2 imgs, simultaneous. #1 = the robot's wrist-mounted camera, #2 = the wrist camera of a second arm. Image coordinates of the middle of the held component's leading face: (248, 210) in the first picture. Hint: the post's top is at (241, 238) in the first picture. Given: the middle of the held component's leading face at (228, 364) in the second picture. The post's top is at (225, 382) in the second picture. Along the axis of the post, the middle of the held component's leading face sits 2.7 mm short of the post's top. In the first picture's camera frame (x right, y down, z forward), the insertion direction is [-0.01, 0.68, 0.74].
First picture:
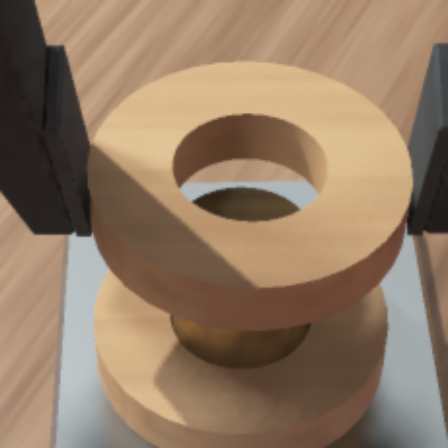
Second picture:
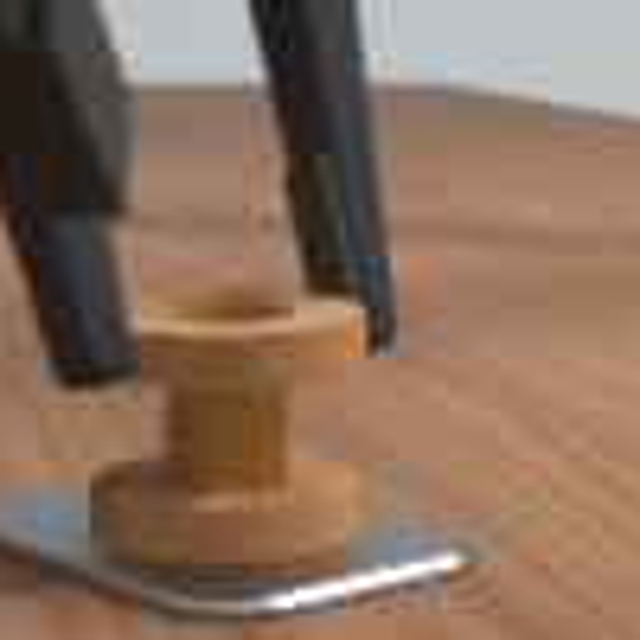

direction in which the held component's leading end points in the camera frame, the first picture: [-0.03, 0.68, 0.74]
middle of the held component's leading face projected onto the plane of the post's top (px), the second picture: (228, 385)
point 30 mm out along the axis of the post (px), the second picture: (225, 159)
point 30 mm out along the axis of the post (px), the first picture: (244, 27)
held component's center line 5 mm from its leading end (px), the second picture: (228, 327)

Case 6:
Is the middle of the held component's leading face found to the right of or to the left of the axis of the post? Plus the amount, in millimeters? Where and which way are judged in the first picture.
0.7 mm right

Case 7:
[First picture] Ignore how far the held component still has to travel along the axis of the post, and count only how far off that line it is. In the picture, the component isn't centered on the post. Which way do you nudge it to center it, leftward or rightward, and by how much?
Leftward, 0.7 mm

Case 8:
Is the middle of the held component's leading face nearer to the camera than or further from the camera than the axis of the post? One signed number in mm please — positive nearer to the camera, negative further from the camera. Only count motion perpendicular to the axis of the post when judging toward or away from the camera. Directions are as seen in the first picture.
-1.7

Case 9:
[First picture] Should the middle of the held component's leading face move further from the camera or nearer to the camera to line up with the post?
nearer

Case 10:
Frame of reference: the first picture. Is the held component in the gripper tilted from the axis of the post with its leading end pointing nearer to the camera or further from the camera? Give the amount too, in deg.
0°
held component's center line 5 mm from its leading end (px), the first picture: (249, 179)
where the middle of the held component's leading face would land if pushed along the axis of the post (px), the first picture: (248, 227)
